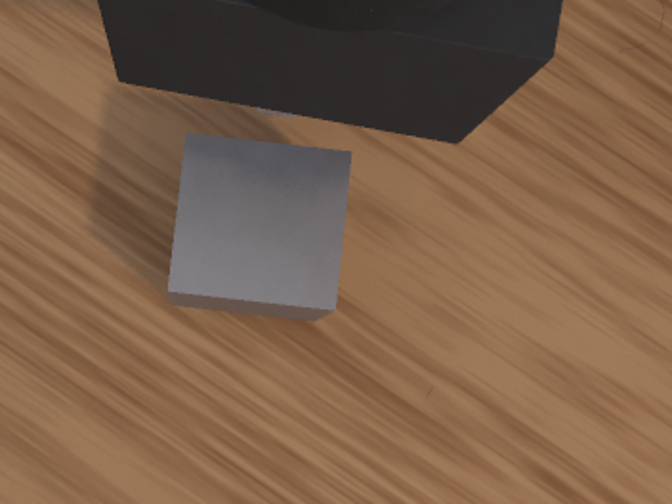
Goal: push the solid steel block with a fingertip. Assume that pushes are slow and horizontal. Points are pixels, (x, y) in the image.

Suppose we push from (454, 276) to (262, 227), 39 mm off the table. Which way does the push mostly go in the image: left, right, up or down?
left

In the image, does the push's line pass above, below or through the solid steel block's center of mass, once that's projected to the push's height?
Through it

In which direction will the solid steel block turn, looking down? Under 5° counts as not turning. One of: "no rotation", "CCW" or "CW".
no rotation
